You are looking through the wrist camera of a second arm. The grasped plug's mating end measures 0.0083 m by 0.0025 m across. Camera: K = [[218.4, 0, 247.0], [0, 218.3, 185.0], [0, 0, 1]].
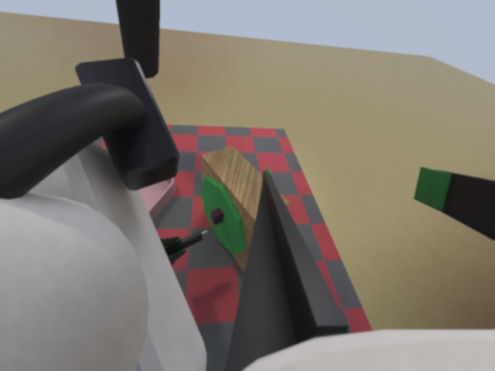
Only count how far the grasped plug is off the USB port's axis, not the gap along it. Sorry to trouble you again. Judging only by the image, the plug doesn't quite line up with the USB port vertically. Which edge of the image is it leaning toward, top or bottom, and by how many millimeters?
Bottom, 11.0 mm
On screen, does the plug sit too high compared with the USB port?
No
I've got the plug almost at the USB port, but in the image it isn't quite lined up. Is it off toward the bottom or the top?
bottom
